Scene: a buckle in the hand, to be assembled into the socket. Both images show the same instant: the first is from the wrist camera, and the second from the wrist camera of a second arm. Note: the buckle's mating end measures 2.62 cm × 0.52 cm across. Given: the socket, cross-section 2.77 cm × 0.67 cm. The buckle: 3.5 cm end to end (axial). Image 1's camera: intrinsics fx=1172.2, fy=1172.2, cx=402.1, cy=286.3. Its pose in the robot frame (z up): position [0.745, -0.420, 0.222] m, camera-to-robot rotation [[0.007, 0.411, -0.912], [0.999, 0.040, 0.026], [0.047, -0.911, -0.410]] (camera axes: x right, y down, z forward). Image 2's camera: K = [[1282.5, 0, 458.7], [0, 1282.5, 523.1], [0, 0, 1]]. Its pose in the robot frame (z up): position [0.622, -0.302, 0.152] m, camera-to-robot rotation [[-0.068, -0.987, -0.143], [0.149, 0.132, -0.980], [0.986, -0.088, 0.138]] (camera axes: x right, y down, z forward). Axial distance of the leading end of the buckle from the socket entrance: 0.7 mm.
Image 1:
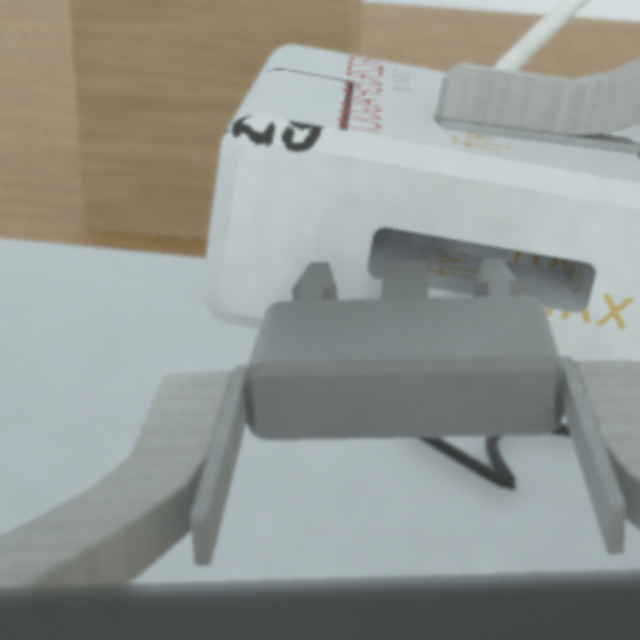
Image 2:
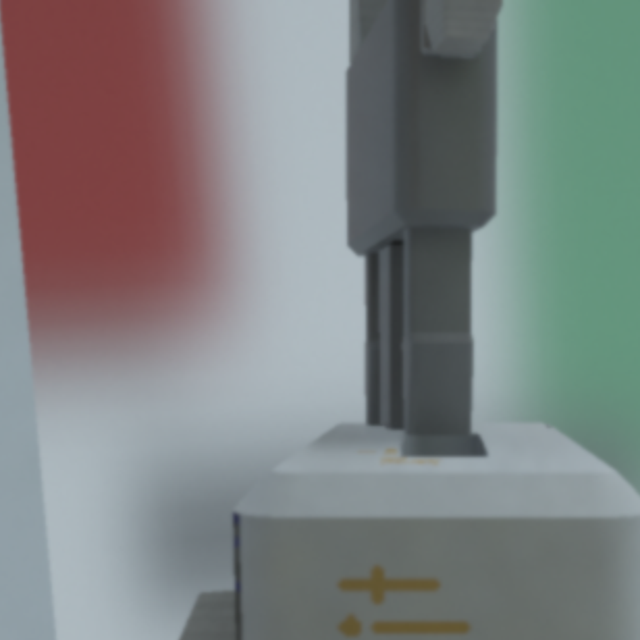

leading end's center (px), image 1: (406, 280)
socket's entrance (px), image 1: (481, 270)
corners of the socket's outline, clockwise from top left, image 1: (374, 225), (598, 264), (585, 314), (365, 276)
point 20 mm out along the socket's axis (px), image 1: (495, 333)
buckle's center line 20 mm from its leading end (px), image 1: (405, 343)
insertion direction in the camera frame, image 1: [-0.01, -0.34, 0.94]
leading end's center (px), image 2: (413, 429)
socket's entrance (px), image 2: (443, 443)
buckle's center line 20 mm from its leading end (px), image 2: (413, 200)
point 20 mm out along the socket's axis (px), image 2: (443, 195)
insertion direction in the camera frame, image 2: [0.00, 0.99, 0.13]
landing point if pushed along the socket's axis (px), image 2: (413, 436)
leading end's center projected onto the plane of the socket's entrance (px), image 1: (406, 278)
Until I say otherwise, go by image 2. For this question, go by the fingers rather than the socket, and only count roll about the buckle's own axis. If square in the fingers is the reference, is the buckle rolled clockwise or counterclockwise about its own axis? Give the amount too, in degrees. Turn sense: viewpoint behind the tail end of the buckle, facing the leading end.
0°
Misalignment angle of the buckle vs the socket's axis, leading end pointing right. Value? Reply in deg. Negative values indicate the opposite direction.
0
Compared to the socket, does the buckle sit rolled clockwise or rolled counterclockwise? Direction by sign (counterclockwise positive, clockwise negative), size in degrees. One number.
12
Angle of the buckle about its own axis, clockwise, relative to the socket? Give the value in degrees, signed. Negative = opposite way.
-12
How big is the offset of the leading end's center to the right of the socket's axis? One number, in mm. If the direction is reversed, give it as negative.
-2.5
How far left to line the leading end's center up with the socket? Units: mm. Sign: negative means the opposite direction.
-2.5
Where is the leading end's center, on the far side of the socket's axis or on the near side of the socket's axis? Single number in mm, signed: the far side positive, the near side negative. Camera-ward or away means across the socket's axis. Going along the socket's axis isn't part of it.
8.9
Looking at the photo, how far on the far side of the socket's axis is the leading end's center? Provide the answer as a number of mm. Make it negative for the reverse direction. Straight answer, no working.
8.9
